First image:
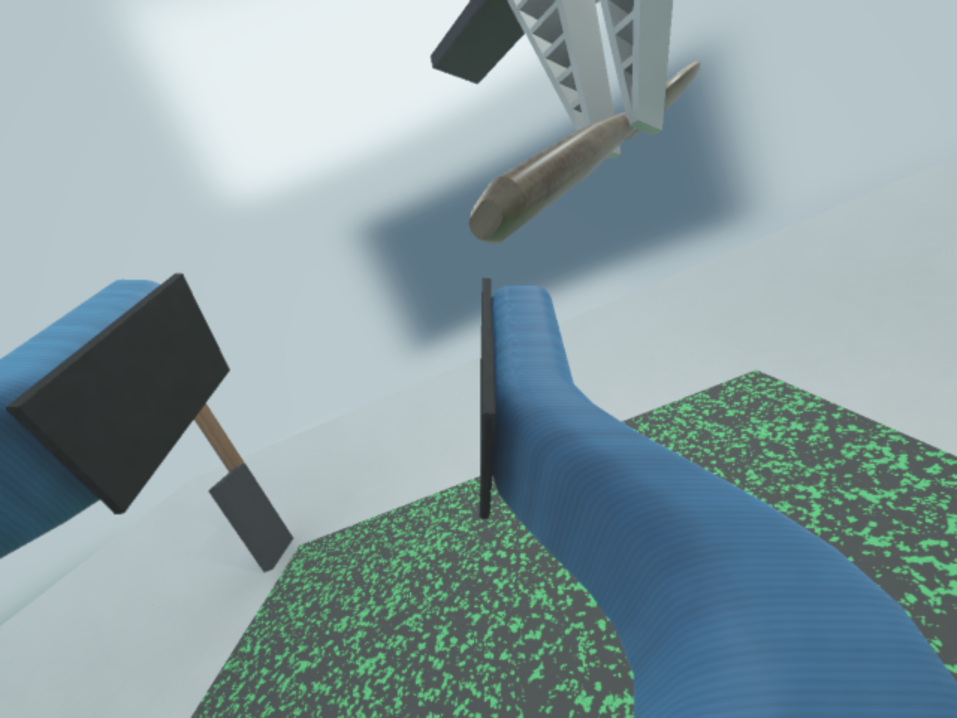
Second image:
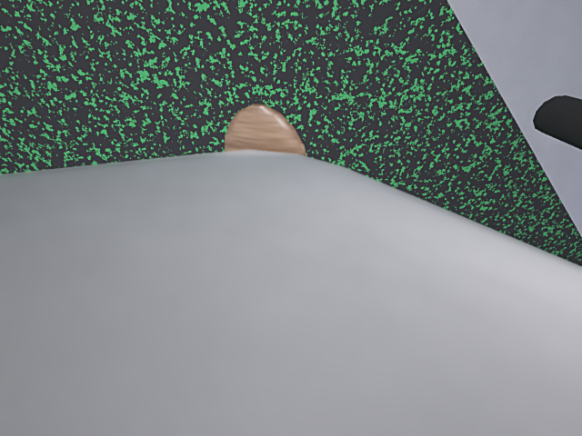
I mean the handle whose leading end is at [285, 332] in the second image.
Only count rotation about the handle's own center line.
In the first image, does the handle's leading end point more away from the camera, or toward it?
Toward

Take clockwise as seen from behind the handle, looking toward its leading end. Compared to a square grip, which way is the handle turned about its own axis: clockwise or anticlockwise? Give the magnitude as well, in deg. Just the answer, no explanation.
Clockwise, 16°

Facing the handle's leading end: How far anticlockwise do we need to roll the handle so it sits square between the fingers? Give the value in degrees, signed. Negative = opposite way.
-16
